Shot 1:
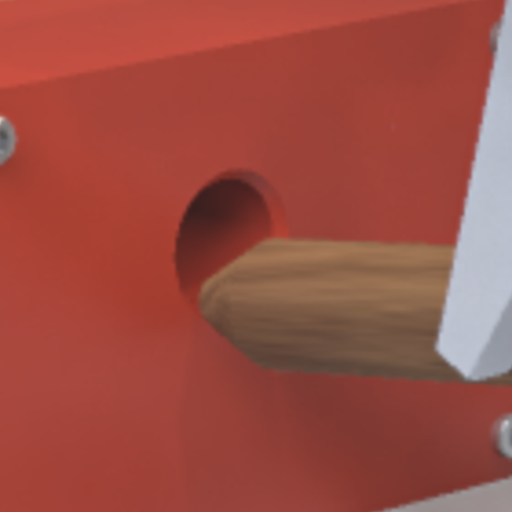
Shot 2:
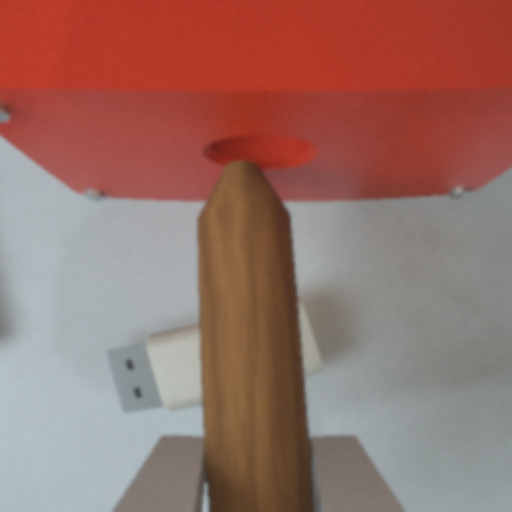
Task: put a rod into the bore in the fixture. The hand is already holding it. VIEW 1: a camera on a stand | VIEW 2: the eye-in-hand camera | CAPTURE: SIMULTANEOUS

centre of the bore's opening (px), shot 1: (232, 246)
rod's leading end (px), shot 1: (215, 300)
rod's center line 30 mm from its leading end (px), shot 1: (424, 312)
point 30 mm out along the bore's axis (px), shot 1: (431, 290)
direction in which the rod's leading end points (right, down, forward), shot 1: [-0.58, 0.00, 0.82]
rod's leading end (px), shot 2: (241, 167)
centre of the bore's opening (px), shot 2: (260, 154)
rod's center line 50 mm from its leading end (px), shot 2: (259, 480)
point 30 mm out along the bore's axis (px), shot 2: (261, 351)
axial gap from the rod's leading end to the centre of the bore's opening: 0.0005 m
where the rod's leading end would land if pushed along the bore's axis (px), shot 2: (241, 164)
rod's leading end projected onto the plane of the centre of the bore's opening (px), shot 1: (212, 300)
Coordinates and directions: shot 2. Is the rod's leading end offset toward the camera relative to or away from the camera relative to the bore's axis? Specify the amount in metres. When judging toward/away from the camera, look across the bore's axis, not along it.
away, 0.0058 m
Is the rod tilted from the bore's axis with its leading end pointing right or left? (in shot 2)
left
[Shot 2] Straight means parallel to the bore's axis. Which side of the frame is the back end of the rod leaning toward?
Right
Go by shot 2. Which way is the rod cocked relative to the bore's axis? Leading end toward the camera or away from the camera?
away
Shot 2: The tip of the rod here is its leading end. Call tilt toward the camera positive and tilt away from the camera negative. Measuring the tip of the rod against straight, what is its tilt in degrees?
-7°
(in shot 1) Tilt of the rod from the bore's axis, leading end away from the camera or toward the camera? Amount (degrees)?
toward, 1°
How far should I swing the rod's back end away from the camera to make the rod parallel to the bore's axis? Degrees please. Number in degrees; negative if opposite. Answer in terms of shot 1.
-1
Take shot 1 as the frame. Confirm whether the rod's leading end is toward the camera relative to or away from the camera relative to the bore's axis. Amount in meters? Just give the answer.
toward, 0.0012 m
